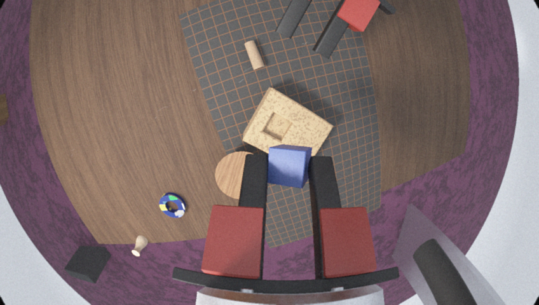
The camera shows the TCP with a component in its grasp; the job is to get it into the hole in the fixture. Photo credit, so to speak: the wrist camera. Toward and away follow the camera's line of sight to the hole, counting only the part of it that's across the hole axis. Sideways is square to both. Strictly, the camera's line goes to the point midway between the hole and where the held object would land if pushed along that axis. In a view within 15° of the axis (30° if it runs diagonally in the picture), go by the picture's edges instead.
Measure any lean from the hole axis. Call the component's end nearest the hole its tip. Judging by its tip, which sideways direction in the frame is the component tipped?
Right
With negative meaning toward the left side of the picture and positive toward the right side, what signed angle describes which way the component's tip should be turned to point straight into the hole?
-14°
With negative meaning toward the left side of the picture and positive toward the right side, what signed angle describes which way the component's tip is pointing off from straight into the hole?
+14°
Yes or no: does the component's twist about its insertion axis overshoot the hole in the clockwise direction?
No
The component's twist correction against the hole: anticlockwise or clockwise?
The twist correction is clockwise.
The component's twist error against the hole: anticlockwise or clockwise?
The twist error is anticlockwise.
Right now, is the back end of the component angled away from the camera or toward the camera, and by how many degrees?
Toward the camera, 26 degrees
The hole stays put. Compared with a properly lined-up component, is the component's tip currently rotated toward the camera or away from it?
The tip is rotated 26° away from the camera.
